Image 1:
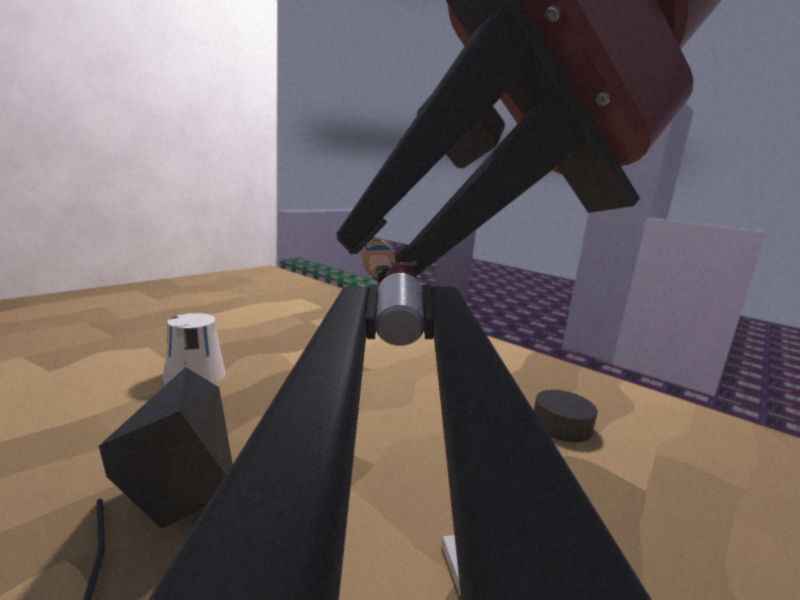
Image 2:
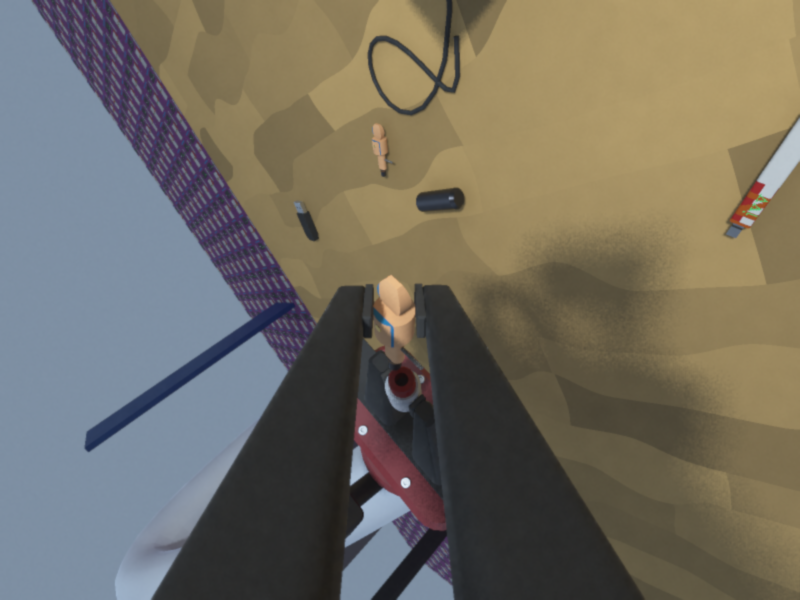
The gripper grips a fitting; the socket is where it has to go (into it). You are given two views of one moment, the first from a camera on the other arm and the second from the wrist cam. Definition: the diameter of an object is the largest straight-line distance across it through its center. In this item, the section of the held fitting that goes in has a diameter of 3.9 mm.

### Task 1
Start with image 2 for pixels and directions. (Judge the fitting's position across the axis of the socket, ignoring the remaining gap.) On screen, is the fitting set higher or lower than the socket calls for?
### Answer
higher
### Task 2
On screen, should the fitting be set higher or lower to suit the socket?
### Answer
lower
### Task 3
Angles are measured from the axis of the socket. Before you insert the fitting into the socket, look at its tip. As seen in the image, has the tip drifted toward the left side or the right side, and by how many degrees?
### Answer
The left side, 4 degrees
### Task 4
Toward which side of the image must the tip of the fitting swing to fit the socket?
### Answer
Right
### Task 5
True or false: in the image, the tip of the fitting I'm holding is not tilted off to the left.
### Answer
False
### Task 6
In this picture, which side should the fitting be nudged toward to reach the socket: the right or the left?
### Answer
It should be nudged toward the right.
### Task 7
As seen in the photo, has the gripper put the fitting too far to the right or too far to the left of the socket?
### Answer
It has put it too far to the left.
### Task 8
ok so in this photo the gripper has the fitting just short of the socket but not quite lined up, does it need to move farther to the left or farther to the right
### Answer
farther to the right
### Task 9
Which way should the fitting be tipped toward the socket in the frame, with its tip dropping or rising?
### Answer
rising
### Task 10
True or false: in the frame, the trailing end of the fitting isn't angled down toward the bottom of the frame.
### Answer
True
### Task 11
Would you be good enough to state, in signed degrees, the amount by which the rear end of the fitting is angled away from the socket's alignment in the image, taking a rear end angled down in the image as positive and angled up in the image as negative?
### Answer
-13°
